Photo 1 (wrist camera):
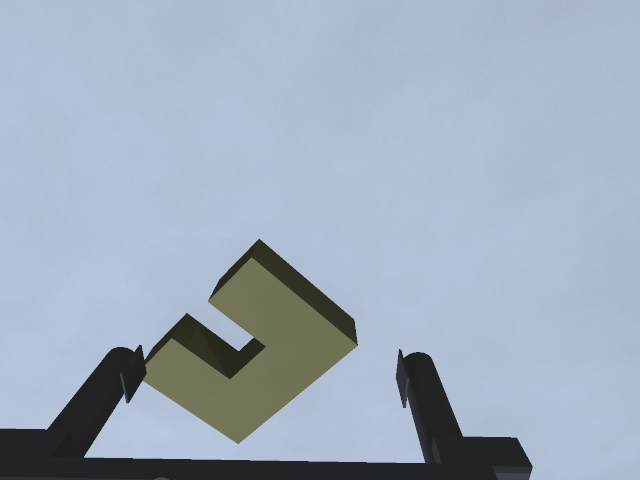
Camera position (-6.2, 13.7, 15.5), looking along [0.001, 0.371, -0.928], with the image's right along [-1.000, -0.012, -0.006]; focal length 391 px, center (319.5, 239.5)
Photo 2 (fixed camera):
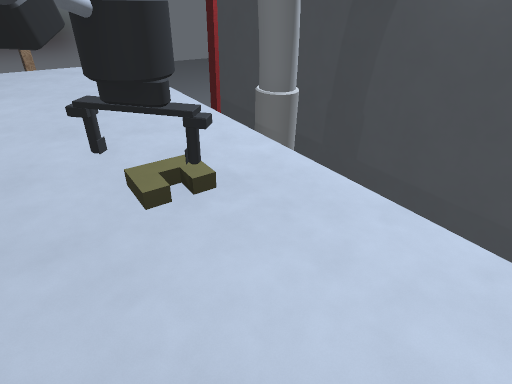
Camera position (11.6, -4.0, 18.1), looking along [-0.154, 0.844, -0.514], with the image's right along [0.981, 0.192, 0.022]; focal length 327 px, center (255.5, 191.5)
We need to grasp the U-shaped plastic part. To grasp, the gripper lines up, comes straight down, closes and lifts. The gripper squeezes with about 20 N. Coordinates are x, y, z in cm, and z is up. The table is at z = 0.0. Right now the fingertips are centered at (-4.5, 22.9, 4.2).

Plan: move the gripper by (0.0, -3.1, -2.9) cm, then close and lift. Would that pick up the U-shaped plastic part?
No

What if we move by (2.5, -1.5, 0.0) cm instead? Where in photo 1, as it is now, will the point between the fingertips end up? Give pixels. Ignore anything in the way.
(196, 324)

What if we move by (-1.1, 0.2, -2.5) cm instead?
(305, 327)

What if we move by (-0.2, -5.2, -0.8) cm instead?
(274, 215)
